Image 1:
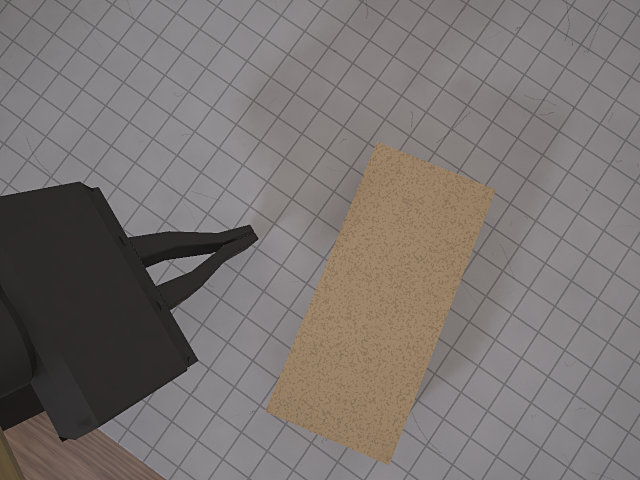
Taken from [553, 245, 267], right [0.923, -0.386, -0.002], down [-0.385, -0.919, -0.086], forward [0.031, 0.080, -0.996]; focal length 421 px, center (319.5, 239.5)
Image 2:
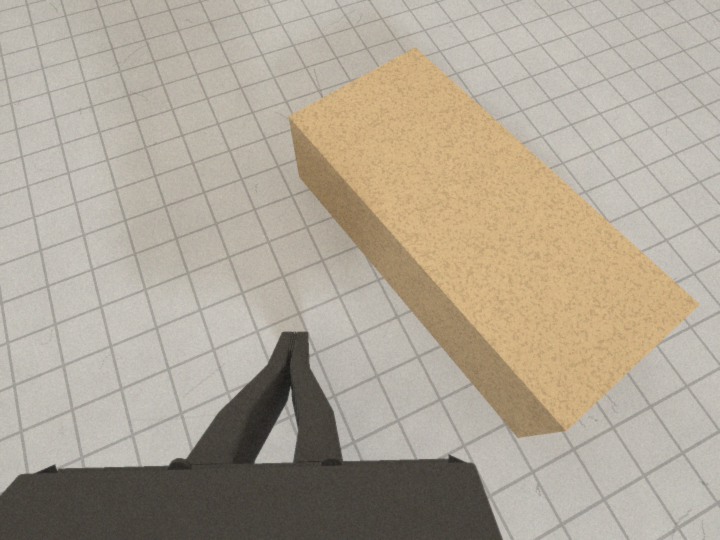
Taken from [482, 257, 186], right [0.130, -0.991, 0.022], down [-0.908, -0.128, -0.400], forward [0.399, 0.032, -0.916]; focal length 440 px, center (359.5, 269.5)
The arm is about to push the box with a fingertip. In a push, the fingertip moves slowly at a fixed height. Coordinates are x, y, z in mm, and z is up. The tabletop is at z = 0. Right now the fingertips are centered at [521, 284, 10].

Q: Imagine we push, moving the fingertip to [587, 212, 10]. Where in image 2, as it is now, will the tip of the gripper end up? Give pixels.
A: [478, 228]

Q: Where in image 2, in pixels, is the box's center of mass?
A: [462, 228]

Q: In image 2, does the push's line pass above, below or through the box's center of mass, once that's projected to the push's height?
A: Through it

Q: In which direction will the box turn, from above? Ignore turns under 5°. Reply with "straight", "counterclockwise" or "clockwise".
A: straight
